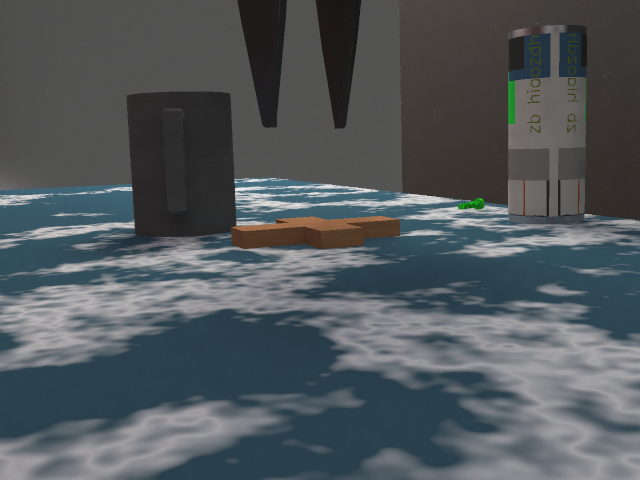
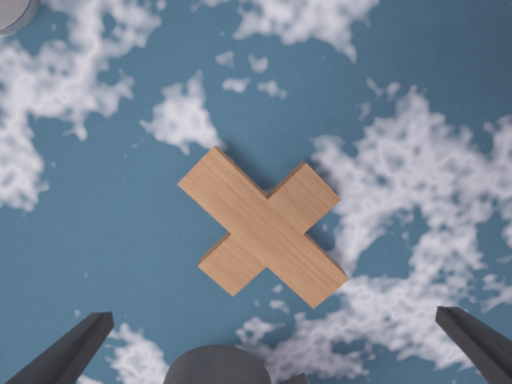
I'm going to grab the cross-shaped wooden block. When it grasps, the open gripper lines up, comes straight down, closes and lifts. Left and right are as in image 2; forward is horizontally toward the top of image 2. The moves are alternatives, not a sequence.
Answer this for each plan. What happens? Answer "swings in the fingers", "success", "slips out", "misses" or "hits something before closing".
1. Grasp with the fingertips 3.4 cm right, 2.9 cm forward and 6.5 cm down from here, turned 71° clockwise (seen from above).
slips out
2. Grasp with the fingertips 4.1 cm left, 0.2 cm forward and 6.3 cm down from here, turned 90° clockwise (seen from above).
slips out
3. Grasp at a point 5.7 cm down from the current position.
misses
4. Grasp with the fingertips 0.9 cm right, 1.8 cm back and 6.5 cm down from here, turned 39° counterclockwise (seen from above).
success
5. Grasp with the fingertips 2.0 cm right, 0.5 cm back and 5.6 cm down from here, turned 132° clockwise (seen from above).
misses
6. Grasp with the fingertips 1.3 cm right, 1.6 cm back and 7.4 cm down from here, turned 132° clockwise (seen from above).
hits something before closing
